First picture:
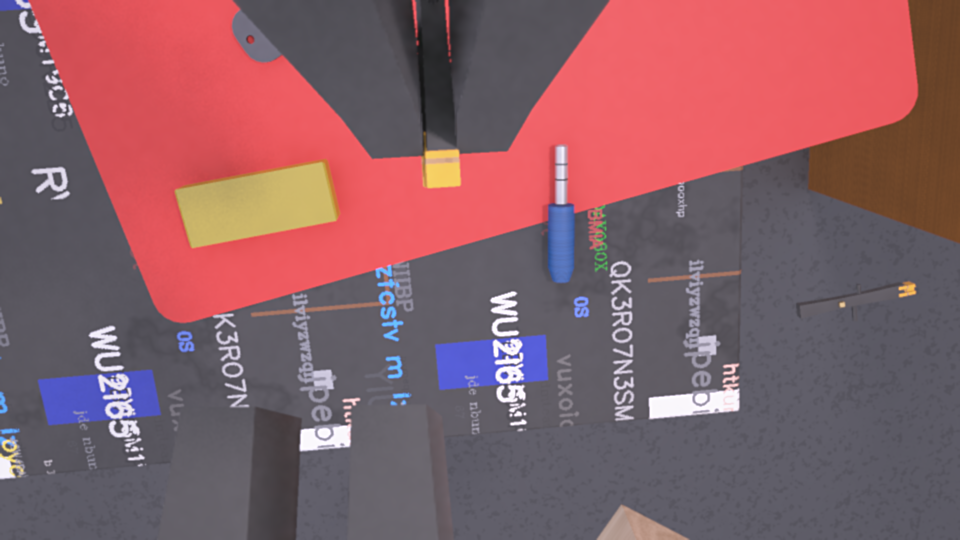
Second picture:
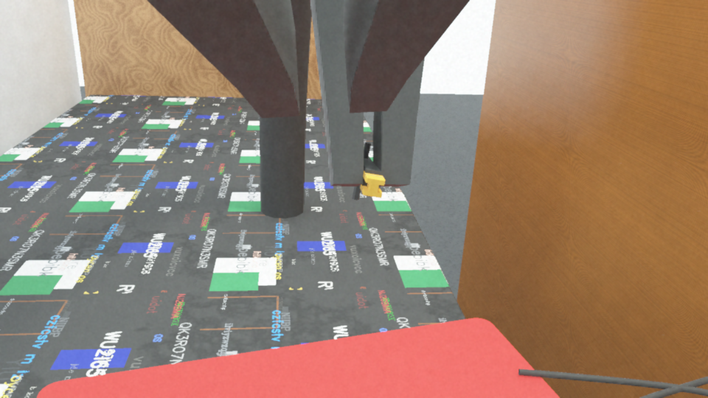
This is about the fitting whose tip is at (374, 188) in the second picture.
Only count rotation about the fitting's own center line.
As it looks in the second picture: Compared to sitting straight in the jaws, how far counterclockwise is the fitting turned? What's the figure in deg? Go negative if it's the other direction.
-9
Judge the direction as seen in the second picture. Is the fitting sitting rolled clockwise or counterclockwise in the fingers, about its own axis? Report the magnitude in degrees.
9° clockwise
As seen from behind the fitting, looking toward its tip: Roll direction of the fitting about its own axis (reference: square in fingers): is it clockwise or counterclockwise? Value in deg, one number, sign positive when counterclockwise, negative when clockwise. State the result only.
9
